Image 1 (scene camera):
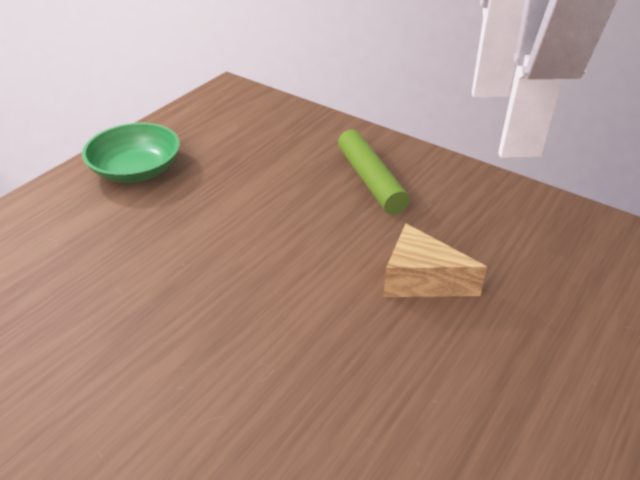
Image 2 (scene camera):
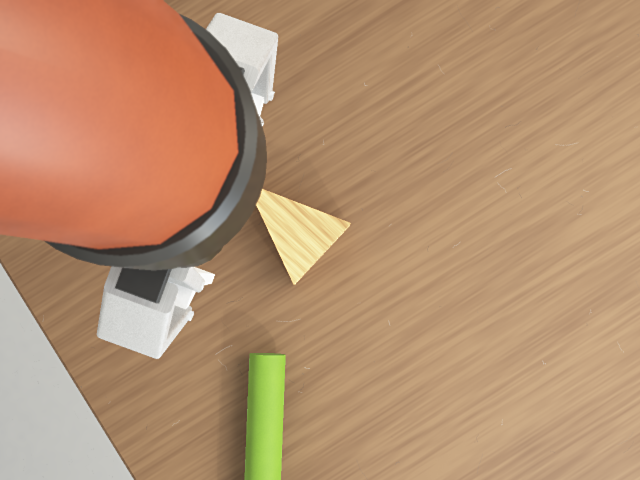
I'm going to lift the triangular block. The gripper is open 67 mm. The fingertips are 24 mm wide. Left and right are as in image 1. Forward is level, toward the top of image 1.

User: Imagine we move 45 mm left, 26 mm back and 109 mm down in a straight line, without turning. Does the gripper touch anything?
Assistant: Yes
